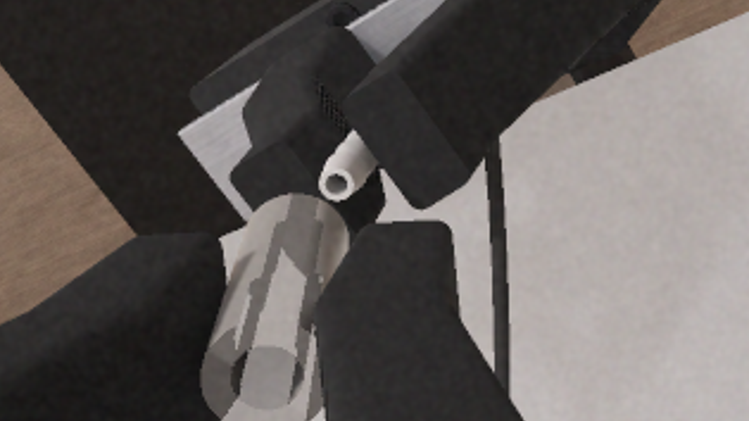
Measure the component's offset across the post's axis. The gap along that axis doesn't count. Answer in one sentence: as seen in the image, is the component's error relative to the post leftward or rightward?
Its error is rightward.

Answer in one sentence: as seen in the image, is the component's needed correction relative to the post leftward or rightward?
Its needed correction is leftward.

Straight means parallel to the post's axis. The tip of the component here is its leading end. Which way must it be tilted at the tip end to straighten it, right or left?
right

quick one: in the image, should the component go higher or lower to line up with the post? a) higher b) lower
b
